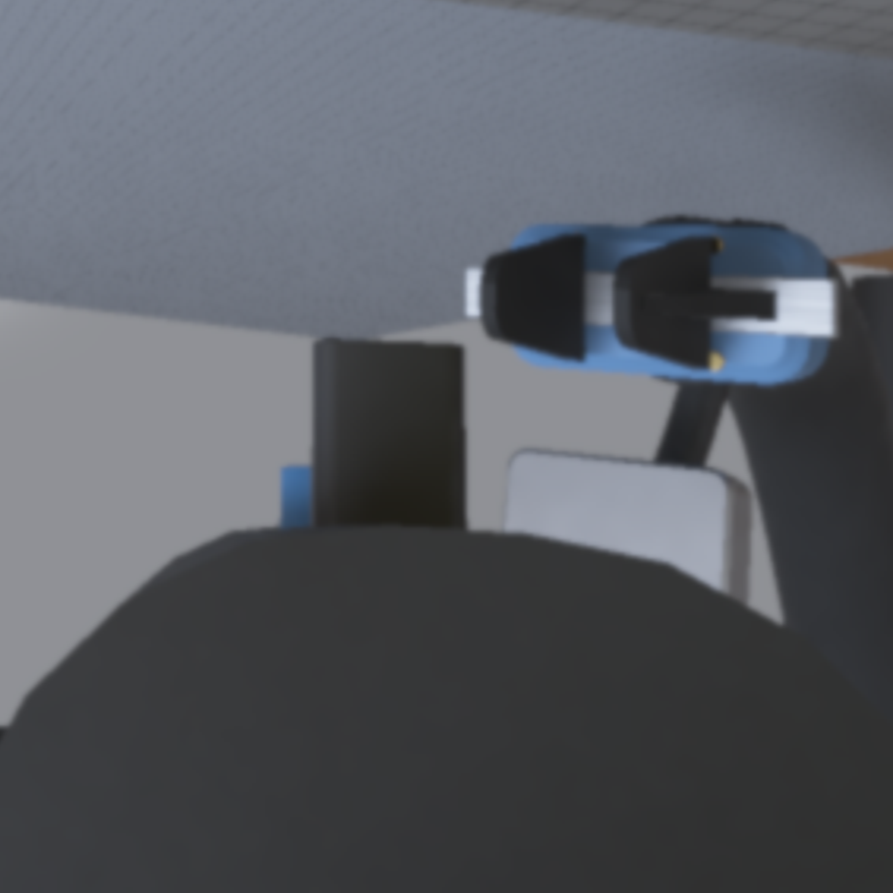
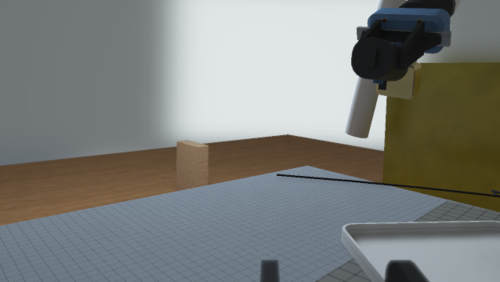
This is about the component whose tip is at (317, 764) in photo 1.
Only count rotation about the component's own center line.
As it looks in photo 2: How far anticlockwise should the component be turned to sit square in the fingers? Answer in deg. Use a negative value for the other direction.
-3
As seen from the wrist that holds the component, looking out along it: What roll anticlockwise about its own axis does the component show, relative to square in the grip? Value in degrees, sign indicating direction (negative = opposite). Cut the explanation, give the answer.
-3
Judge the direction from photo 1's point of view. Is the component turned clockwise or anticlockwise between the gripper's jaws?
Clockwise
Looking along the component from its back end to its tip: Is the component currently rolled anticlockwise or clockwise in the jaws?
Clockwise
